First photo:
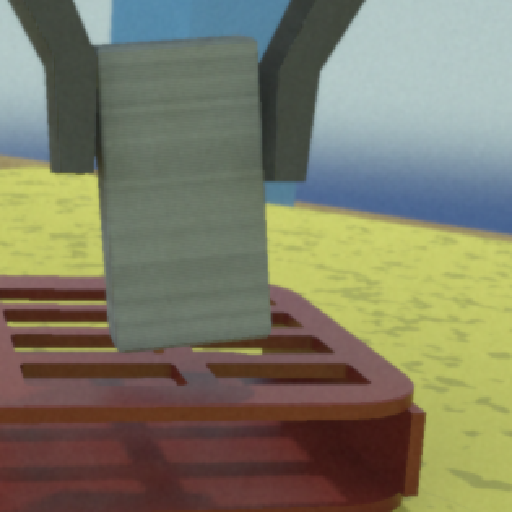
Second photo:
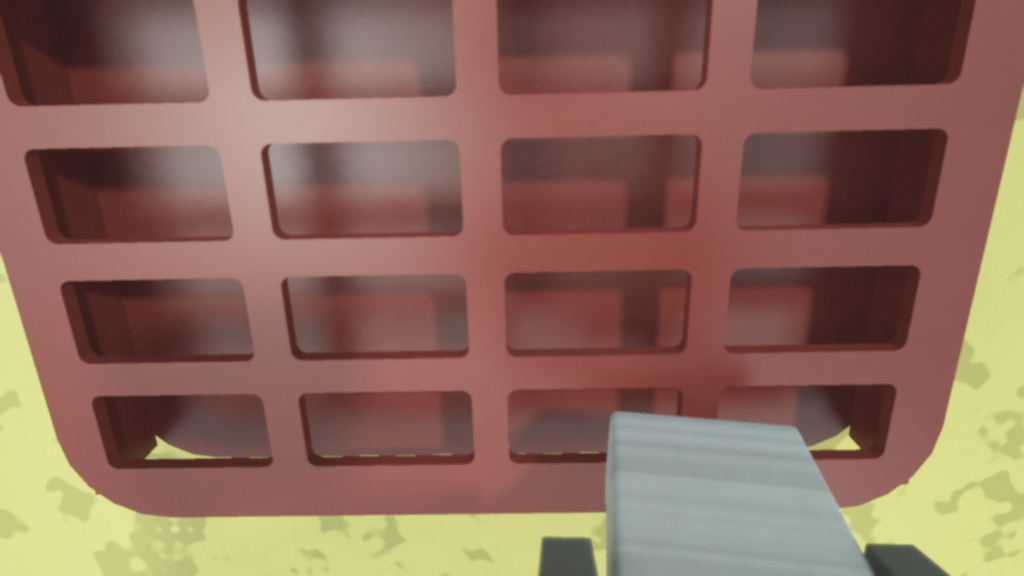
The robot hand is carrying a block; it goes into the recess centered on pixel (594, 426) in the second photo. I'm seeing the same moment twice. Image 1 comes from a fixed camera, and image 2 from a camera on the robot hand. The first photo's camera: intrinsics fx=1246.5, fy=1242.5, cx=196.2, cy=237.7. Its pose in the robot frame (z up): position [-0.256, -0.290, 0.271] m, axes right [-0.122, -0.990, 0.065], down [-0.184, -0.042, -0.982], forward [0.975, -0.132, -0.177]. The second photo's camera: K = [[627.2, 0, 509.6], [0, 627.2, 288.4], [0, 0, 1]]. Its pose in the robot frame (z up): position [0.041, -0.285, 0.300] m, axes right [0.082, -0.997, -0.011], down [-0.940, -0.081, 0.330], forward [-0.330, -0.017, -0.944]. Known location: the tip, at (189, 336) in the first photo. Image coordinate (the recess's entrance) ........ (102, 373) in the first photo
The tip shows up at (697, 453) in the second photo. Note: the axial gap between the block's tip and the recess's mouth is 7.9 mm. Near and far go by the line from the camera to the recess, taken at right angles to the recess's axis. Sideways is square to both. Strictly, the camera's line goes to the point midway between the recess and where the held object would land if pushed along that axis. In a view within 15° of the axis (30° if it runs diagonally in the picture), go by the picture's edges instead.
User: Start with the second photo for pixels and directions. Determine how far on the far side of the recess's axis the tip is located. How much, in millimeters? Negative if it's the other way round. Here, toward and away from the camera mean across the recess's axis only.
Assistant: 6.0
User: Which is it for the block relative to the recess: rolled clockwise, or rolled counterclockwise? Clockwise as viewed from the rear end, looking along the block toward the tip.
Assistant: clockwise
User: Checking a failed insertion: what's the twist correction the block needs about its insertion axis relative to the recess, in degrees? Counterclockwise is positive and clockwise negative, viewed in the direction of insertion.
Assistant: 2°
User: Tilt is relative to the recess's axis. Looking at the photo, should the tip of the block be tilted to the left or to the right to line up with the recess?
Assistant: To the left.
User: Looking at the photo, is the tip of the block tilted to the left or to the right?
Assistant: To the right.
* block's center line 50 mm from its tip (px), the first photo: (173, 83)
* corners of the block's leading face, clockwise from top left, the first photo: (113, 335), (252, 320), (267, 337), (121, 353)
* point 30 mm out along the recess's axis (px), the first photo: (110, 223)
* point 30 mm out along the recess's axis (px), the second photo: (619, 543)
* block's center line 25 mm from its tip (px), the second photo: (723, 560)
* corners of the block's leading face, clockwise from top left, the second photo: (615, 413), (791, 428), (779, 492), (610, 476)
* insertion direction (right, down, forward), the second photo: [0.01, -0.33, 0.94]
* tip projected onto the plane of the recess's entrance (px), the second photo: (686, 428)
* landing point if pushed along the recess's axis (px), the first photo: (186, 374)
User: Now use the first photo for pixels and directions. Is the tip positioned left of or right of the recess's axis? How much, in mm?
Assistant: right, 16.6 mm
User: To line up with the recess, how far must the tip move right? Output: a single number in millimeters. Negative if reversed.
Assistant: -16.6
